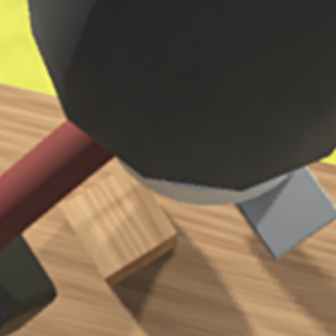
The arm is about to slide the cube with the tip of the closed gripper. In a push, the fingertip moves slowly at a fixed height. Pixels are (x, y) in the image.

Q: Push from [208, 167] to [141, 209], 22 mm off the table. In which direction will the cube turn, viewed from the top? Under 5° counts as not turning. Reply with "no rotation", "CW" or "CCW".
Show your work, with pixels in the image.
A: In the image, it goes mostly left.
The center of mass is at [120, 226]. Projected to the push's height, it's at [119, 222].
The push's line passes through the center of mass.
Pushing left, through the center of mass, slides it with almost no turn.
Answer: no rotation
